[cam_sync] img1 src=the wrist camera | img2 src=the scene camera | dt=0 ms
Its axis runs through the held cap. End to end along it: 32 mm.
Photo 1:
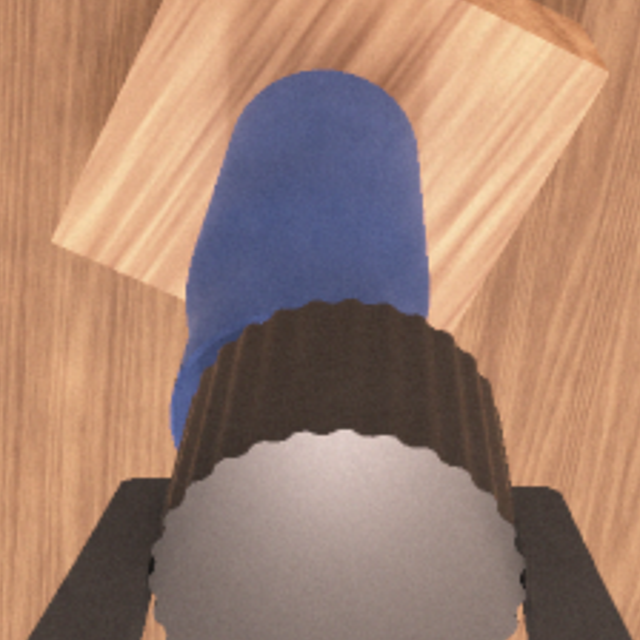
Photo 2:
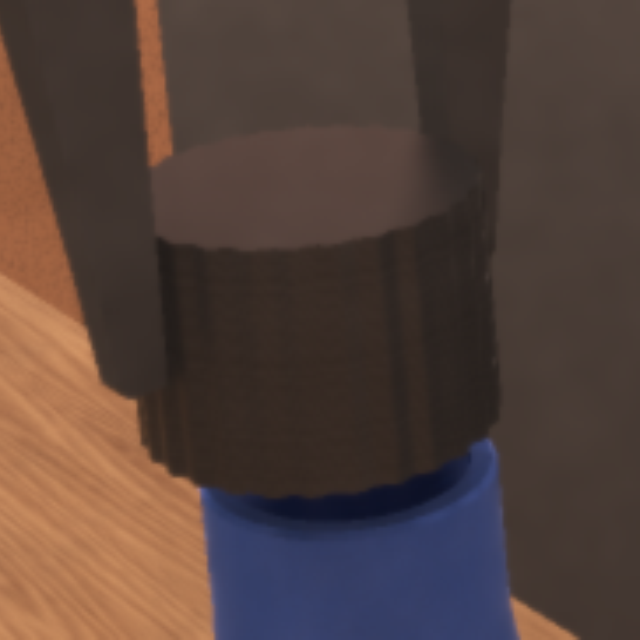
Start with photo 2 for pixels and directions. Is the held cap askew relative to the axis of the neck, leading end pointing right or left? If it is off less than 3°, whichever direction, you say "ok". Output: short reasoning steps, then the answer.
Leading end at (320, 415)
30 mm back along its center line: (299, 197)
If it were straight, that would be at (299, 197)
The difference has a component of 0.0 px right
At about 7.72 px/mm, that's 0.0 / 7.72 = 0.0 mm
Its rear end leans asin(0.0 / 30) = 0° that way
Answer: ok
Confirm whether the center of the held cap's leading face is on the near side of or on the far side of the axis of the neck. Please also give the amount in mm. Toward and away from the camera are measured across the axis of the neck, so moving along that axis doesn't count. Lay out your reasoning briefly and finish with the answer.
Photo 2: leading end at (320, 415), neck at (347, 464)
Photo 1: leading end at (344, 436), neck at (294, 423)
Let g be the gap along the axis, d the offset away from photo 2's camera, and s the offset to the right in photo 2
s ≈ -3.1 mm
In photo 2 it looks 6.5 mm out along the axis: 0.91 g + 0.42 d = 6.5
In photo 1 it looks 7.8 mm across the axis (right is positive): -0.52 d - 0.86 s = 7.8
Solving: g = 11.7 mm, d = -9.9 mm
Answer: 9.9 mm to the near side
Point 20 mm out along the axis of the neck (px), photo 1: (284, 504)
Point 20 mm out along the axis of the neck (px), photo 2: (334, 325)
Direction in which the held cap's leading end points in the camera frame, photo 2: [0.10, 0.98, 0.18]
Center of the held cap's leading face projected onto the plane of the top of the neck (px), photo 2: (328, 499)
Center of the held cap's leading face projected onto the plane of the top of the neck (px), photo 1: (346, 391)
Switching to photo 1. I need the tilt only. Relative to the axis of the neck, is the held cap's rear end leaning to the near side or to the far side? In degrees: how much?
0°
